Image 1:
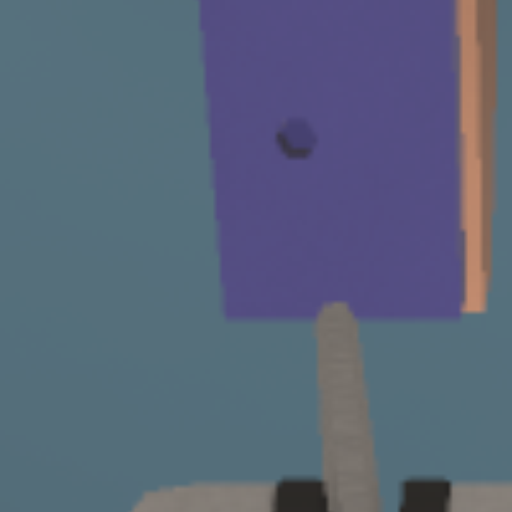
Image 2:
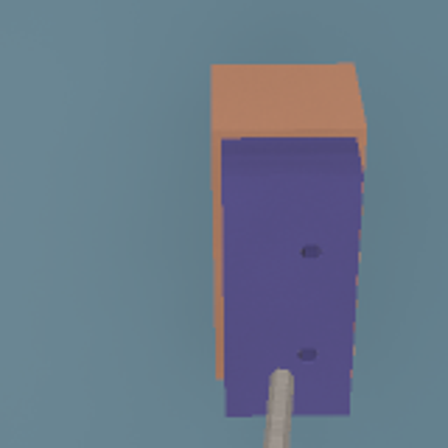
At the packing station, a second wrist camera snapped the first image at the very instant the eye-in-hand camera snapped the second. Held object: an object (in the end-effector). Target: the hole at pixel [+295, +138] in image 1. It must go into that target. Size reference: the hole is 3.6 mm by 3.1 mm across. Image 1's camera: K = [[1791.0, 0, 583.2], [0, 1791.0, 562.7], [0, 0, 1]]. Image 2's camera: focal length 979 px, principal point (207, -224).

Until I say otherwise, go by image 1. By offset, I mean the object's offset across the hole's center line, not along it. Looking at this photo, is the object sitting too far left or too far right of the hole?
It's sitting too far right.

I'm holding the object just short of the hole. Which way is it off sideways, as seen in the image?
Right.

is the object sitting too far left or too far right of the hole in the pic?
too far right

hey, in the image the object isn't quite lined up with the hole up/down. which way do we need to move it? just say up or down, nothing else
up

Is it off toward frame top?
No

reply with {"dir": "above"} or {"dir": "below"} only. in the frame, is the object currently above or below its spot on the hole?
{"dir": "below"}

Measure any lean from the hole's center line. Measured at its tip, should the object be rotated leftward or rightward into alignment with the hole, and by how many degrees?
Rightward, 9°

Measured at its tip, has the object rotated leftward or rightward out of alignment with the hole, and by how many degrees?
Leftward, 9°
